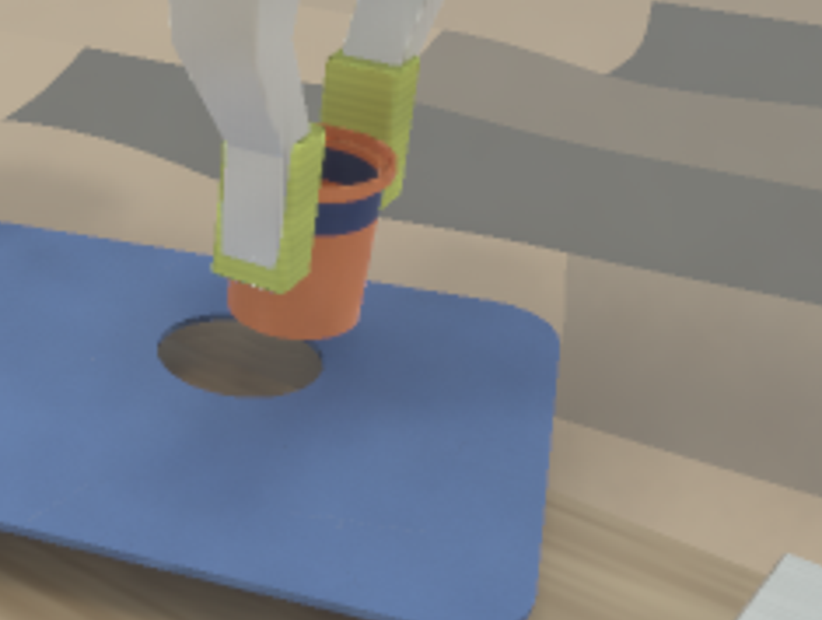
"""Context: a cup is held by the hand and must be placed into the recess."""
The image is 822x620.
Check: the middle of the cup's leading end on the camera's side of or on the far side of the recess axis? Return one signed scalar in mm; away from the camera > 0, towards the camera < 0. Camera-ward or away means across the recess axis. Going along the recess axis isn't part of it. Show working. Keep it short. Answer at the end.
Leading end at [292, 307], recess at [239, 353]
Gap along the axis ≈ 6.9 mm
Pushed straight in, it lands at [288, 340]
Its miss has a component of 19.1 px away from the camera
Scale that way ≈ 2.79 px/mm
Offset = 19.1 / 2.79 = 6.8 mm
So: 6.8
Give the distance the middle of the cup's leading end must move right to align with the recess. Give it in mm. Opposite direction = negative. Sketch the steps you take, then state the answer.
Leading end at [292, 307], recess at [239, 353]
Gap along the axis ≈ 6.9 mm
Pushed straight in, it lands at [288, 340]
Its miss has a component of 47.7 px right
Scale that way ≈ 5.74 px/mm
Offset = 47.7 / 5.74 = 8.3 mm
So: -8.3
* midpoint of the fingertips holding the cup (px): [309, 231]
